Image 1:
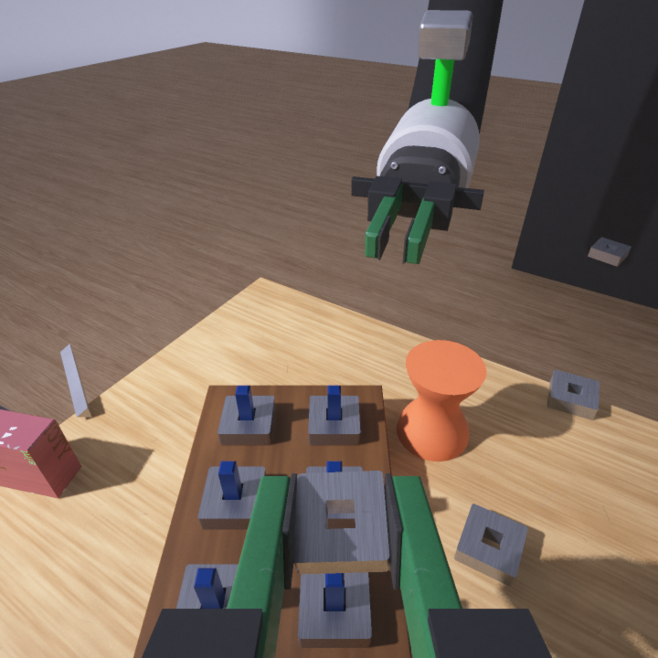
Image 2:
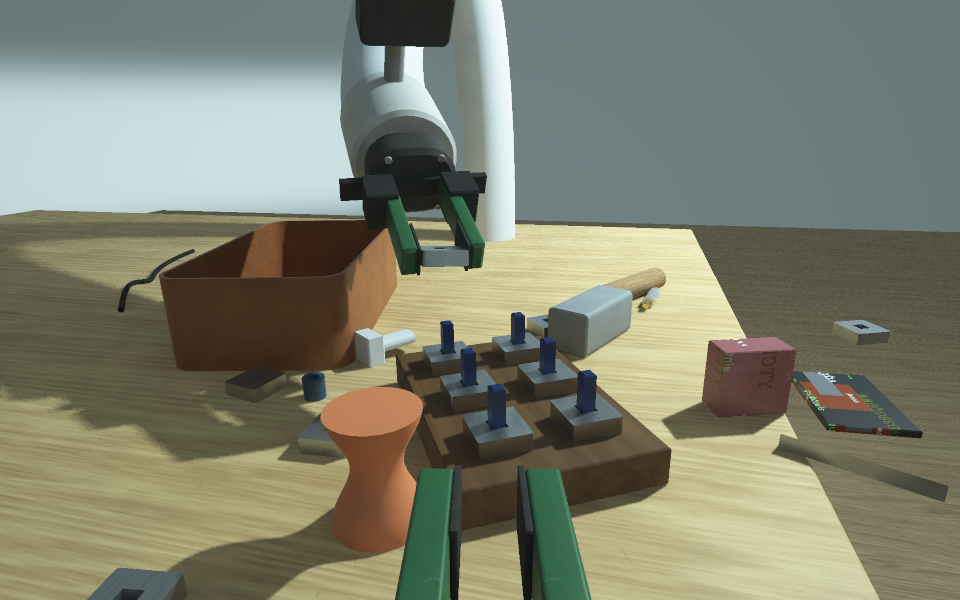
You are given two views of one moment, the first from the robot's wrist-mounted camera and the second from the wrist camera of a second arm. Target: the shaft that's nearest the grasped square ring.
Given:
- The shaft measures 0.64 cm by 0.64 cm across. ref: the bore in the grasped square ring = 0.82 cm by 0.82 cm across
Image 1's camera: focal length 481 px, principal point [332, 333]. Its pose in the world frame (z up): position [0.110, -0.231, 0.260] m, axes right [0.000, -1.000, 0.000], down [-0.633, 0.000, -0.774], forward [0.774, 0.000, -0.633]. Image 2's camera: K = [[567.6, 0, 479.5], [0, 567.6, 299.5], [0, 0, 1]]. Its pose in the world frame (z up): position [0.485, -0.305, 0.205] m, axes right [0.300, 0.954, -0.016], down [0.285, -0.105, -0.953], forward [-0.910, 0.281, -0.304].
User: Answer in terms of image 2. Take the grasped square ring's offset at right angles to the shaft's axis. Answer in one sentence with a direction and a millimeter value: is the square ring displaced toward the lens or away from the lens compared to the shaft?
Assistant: It is displaced 1 mm away from the lens.
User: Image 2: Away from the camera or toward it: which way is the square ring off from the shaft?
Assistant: away
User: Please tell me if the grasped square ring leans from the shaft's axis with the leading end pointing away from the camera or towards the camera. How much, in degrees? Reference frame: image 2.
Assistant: towards, 7°
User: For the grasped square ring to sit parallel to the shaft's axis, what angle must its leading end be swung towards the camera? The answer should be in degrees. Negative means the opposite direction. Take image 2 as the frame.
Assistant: -7
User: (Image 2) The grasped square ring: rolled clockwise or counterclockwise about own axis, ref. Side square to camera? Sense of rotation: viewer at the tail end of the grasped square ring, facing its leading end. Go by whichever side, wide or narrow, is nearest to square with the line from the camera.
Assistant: counterclockwise
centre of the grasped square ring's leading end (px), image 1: [342, 527]
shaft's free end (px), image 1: [334, 576]
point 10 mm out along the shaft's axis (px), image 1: [334, 562]
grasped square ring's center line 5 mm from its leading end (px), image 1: [341, 519]
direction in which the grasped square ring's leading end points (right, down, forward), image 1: [0.07, 0.70, 0.71]
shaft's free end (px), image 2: [446, 322]
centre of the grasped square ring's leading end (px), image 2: [440, 263]
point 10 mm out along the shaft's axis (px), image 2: [446, 305]
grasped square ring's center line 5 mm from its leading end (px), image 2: [440, 255]
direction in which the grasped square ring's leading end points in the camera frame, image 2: [-0.02, 0.98, 0.18]
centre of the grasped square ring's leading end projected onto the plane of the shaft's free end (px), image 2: [442, 321]
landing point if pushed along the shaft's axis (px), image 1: [340, 580]
